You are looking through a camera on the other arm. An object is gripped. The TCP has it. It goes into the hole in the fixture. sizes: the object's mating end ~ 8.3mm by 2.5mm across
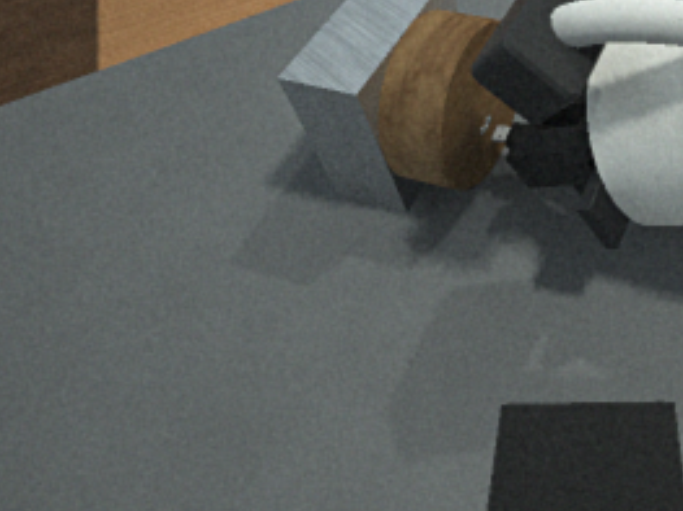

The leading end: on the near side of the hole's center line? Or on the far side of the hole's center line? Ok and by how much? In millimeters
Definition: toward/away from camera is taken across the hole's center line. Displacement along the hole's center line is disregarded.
Hard to tell from this view: probably between 1 mm to the near side and 11 mm to the far side. I'd look again from closer, or from another side.
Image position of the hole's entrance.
(486, 125)
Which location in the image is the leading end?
(495, 133)
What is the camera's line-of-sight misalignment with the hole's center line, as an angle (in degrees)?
66 deg
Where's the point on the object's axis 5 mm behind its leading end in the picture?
(506, 134)
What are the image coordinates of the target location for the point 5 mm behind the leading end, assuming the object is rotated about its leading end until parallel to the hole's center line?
(505, 135)
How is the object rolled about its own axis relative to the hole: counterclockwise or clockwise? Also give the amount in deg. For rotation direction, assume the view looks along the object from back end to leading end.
Hard to tell from this view: probably between 19 deg clockwise and 43 deg counterclockwise. A closer look or another angle would help.
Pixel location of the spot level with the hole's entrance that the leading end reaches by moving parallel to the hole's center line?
(488, 132)
